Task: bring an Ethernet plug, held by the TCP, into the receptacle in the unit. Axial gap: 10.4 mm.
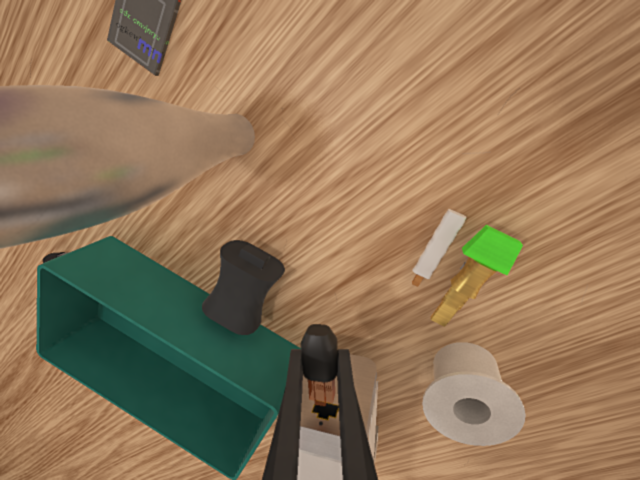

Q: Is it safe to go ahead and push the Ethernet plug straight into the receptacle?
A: No. Swing the Ethernet plug's rear end 3 degrees toward the viewer, pivoting on its tip. Twist it 3 degrees clockwise, as seen from its rear end. Move the Ethernet plug 1.4 mm to the right and 1.8 mm away from the viewer. Then slide it straight in.
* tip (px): (322, 396)
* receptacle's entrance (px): (325, 408)
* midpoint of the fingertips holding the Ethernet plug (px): (320, 358)
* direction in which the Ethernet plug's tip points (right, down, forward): [0.05, 0.94, 0.33]
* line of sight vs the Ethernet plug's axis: 45 degrees
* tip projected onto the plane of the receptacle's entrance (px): (322, 412)
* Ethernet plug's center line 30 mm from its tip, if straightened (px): (321, 346)
